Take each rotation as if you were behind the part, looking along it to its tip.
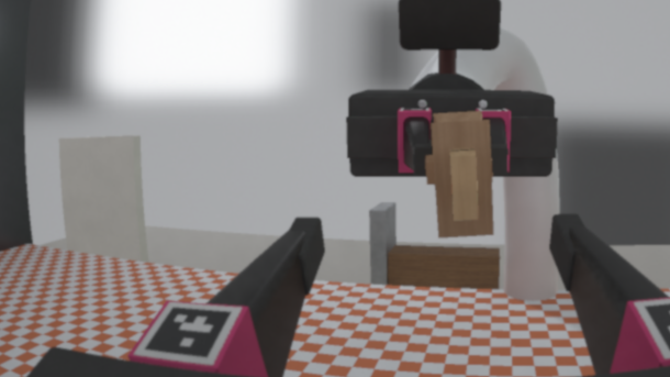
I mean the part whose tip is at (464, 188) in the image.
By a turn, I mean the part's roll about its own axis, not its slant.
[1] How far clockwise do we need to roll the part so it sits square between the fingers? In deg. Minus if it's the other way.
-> -3.7
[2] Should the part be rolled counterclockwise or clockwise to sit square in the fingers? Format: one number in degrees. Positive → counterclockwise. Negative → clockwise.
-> 3.7
